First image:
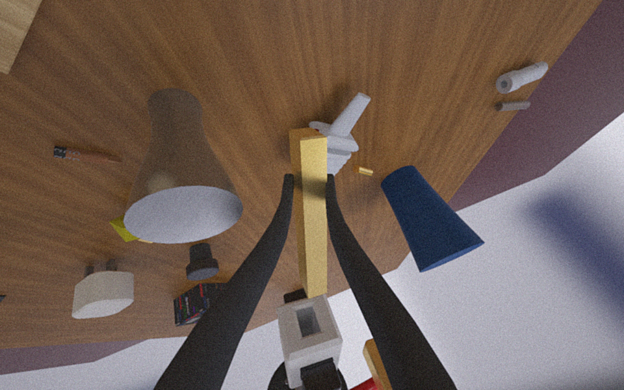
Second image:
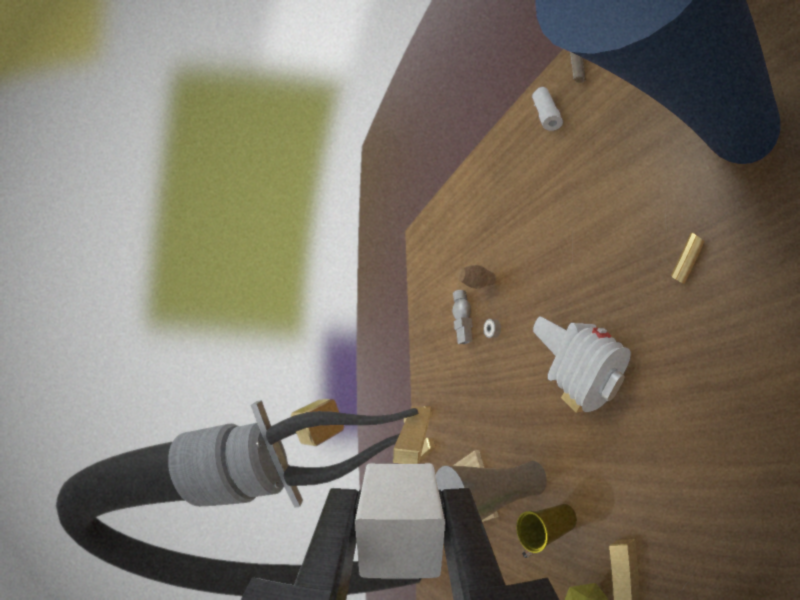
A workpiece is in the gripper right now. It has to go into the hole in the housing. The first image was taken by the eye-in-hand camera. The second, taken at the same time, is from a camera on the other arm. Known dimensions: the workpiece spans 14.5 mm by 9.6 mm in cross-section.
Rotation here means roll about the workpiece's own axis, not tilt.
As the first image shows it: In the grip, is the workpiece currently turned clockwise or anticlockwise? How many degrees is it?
anticlockwise, 19.9°
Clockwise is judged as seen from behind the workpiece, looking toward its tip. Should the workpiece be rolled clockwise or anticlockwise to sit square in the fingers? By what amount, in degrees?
clockwise, 19.9°
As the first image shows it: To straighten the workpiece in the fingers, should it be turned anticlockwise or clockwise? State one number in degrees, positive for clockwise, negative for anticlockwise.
19.9
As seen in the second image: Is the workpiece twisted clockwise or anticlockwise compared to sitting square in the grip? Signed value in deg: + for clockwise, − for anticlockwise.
19.9
